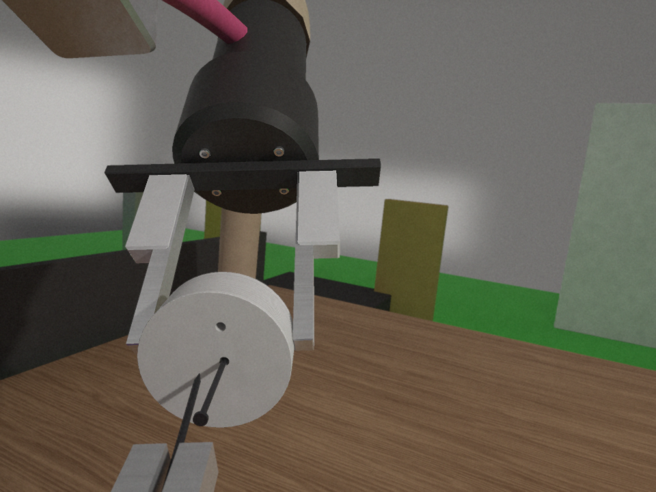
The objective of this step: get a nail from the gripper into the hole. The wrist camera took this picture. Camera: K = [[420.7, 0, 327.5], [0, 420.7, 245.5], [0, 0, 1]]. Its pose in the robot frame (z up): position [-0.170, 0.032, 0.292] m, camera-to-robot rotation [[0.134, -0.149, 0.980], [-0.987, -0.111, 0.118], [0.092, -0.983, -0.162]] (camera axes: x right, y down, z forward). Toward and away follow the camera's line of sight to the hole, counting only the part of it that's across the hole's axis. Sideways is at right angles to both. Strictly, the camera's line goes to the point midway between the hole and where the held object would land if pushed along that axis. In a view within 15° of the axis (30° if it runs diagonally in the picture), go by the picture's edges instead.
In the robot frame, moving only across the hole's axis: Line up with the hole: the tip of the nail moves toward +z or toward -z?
+z

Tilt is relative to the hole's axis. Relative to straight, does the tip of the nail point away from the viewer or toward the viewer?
toward

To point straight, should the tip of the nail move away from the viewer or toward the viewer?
away

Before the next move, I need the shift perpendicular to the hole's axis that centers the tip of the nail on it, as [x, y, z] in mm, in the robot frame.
[-0.2, -0.3, 2.0]

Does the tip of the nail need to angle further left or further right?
Further right

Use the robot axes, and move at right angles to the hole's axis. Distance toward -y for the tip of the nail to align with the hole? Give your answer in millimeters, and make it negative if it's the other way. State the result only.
0.3

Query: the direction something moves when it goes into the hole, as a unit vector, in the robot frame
[0.98, 0.16, 0.12]

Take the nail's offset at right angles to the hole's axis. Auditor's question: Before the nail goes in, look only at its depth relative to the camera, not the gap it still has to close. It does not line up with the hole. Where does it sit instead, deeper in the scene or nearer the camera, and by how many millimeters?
Deeper in the scene, 2.0 mm
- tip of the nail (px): (199, 373)
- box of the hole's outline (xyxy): [215, 322, 225, 331]
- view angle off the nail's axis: 47°
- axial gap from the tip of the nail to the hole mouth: 23.0 mm
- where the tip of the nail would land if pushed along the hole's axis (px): (219, 332)
